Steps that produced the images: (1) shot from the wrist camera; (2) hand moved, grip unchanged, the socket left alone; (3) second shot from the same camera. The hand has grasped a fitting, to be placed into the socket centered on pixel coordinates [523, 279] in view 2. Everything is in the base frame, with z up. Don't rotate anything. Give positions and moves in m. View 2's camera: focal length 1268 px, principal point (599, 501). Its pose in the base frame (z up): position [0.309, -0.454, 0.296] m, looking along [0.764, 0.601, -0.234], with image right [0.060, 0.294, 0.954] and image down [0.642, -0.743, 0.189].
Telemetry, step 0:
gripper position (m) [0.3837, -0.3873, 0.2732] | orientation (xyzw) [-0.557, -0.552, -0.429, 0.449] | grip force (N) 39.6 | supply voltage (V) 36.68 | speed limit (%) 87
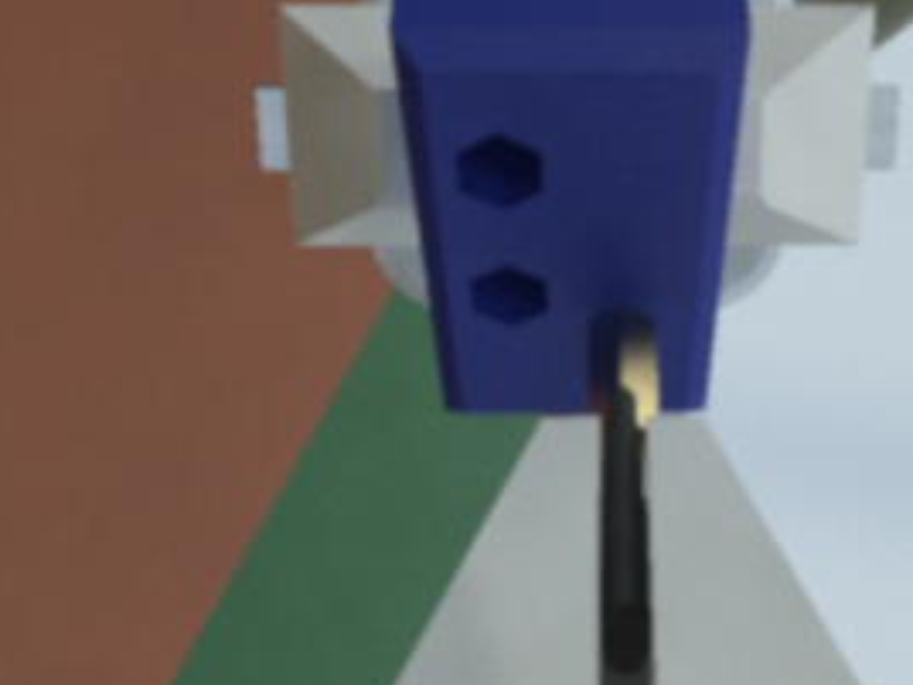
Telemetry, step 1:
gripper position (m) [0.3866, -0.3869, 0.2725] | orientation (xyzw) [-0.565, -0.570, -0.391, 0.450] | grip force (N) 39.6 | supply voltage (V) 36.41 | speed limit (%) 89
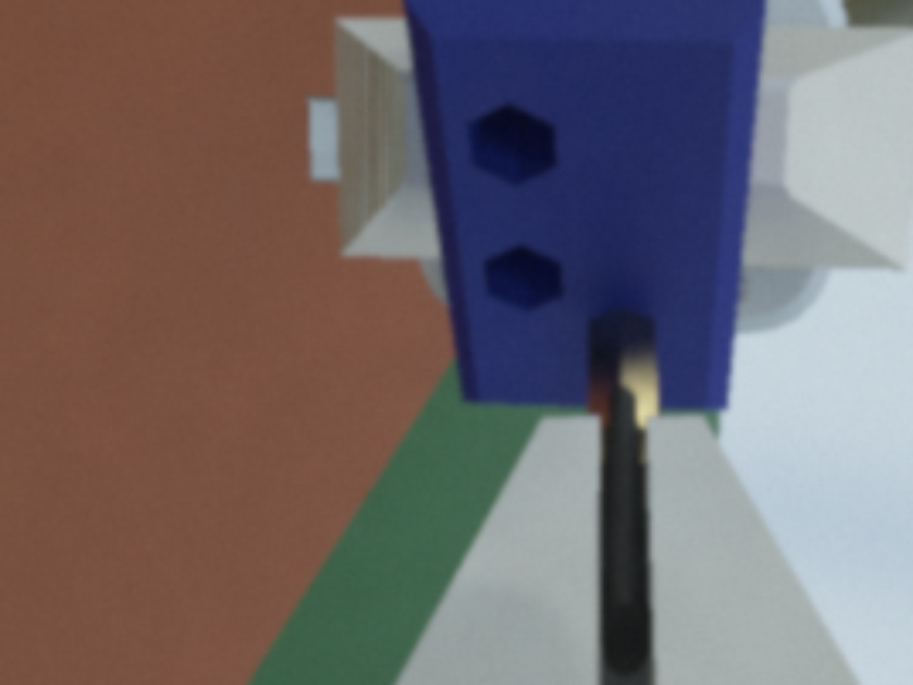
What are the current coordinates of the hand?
[0.3866, -0.3869, 0.2725]

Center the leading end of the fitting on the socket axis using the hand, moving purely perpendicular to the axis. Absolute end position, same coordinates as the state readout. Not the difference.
[0.3818, -0.3891, 0.2643]

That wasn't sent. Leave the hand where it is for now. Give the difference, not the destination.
[0.0000, 0.0000, 0.0000]
